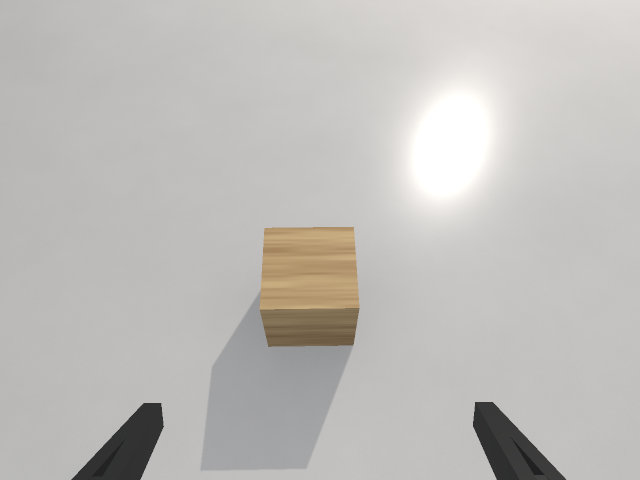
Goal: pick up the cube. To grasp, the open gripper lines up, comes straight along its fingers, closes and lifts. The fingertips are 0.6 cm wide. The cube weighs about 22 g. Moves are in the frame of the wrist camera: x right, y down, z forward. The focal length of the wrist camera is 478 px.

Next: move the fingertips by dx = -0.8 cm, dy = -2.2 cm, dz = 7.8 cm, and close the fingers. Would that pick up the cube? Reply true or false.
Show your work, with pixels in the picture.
Open fingertips: (208, 283) and (388, 283)
Their height above the table: 1.3 cm
Way in: clear.
The fingers overlap it by 2.9 cm from their tips.
Width at the pads: 3.3 cm
Once gripped, the pads press on it head-on.
Weight: about 22 g
Center of mass: (310, 288)
The pads can hold that.
Answer: true

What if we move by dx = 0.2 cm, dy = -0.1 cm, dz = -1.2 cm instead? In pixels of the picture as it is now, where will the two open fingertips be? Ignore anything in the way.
(152, 433) and (504, 432)

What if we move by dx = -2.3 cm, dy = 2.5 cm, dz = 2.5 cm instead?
(108, 474) and (361, 473)

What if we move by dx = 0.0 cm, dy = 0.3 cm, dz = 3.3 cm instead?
(199, 383) and (437, 383)
